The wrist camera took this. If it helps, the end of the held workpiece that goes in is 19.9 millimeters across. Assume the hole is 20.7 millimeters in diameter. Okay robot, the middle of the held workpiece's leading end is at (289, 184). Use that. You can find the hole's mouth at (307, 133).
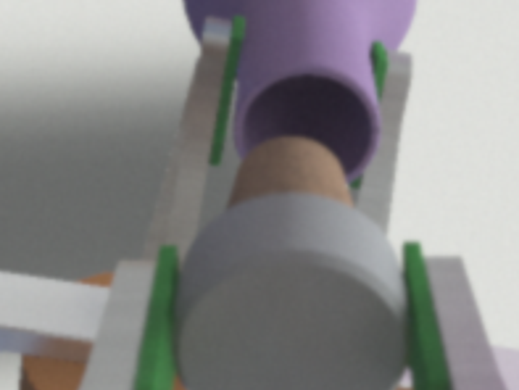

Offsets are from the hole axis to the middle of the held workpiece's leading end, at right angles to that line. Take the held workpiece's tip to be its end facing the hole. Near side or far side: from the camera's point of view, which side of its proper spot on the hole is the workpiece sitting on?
Far side
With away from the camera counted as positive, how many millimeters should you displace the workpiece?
-1.1 mm
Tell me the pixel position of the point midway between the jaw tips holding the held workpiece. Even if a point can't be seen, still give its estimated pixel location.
(290, 277)
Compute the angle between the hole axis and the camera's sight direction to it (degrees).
29°
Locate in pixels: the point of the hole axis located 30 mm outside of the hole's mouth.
(312, 241)
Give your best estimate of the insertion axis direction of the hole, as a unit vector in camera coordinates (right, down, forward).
[-0.03, -0.47, 0.88]
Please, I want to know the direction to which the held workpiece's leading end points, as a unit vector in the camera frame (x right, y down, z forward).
[-0.03, -0.47, 0.88]
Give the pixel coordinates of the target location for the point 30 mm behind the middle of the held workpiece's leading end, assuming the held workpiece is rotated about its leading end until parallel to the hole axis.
(291, 314)
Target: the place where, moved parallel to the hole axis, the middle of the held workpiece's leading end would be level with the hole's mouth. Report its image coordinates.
(289, 140)
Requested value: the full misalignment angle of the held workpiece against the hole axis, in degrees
0°
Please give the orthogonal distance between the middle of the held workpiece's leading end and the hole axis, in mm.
3.1 mm
